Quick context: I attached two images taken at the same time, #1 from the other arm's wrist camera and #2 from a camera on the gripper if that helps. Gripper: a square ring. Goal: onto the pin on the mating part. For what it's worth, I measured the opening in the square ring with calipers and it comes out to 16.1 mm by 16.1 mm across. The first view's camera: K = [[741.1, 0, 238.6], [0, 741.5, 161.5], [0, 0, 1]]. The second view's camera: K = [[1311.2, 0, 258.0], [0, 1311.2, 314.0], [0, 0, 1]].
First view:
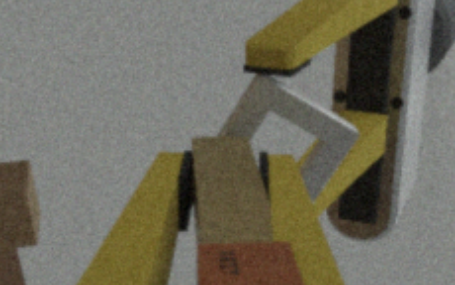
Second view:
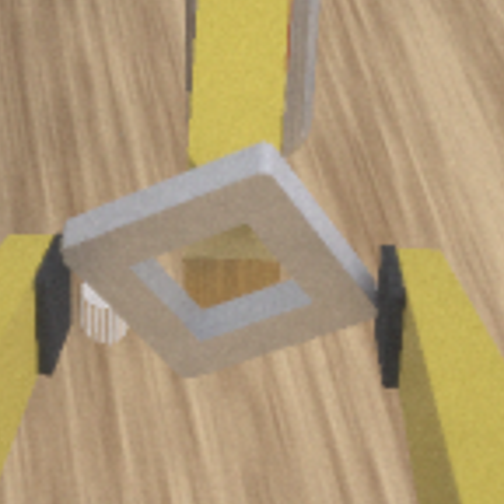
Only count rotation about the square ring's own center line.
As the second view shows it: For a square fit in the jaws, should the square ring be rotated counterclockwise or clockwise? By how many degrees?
31 deg clockwise
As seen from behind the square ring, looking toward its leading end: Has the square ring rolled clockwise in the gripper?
No
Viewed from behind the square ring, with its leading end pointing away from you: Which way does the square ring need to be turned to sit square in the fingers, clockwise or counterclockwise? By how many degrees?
31 deg clockwise
